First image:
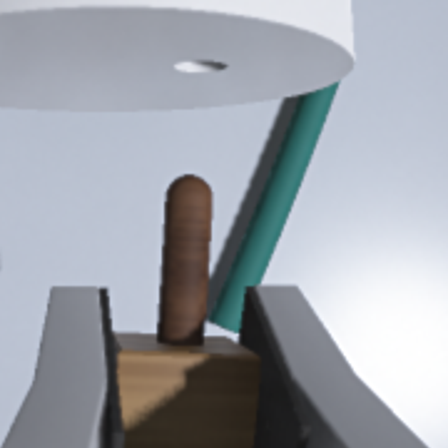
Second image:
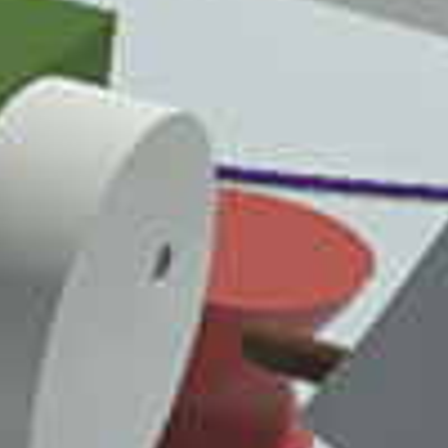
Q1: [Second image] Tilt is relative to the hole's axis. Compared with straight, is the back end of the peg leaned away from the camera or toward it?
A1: Toward the camera
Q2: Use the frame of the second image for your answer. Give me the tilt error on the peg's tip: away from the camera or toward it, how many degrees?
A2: Away from the camera, 3°
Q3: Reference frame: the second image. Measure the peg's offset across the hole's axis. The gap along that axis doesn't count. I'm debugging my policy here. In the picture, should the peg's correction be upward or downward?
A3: Upward
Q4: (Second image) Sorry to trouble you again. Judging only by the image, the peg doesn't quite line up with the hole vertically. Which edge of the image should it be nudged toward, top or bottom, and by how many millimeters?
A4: Top, 7 mm
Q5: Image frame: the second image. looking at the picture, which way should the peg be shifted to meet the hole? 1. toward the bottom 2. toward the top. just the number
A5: 2
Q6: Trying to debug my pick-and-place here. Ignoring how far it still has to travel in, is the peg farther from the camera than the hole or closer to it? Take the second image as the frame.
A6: Farther
